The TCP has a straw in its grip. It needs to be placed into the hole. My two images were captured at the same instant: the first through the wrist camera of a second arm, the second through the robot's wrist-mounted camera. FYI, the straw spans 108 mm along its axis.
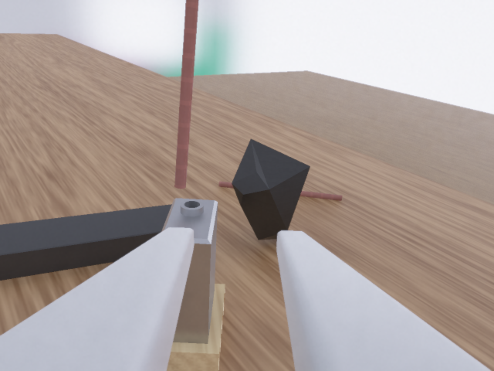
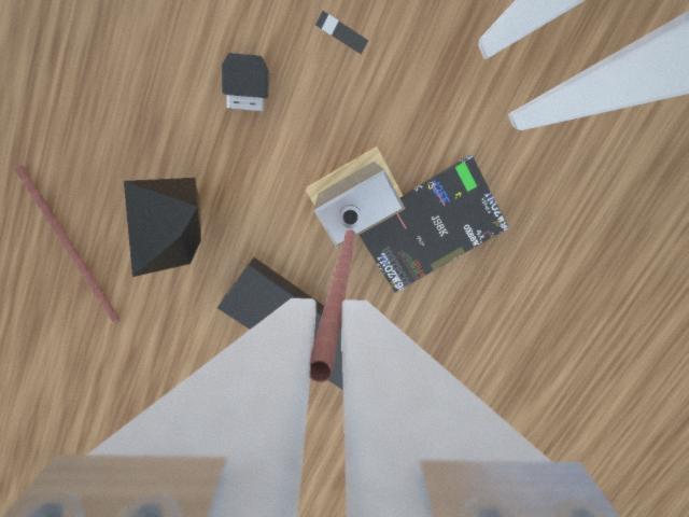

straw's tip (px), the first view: (180, 186)
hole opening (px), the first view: (192, 204)
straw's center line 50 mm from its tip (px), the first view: (187, 68)
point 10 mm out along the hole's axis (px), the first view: (192, 183)
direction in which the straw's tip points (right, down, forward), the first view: [-0.12, 0.93, 0.34]
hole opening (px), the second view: (350, 217)
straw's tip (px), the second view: (350, 235)
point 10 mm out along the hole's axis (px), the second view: (351, 221)
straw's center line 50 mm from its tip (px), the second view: (342, 271)
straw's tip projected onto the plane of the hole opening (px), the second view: (349, 231)
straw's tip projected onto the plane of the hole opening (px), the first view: (180, 200)
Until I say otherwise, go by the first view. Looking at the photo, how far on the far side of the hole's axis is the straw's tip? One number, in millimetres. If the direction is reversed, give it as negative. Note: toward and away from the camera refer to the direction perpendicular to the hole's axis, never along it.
4.2
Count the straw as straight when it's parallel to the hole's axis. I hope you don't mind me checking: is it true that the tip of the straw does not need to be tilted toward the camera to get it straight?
Yes
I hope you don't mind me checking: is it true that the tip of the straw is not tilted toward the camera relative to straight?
No
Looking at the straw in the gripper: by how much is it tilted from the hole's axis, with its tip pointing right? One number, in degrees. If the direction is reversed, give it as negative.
-4
